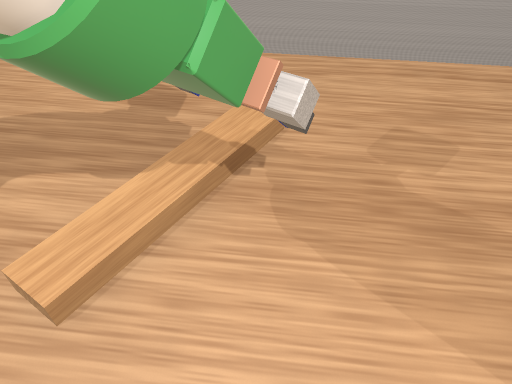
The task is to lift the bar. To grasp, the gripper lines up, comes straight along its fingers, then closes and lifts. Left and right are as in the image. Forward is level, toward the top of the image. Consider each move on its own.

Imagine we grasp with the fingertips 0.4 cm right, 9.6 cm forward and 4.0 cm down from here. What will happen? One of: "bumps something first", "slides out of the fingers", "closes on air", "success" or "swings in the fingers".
closes on air

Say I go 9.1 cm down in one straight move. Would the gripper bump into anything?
Yes
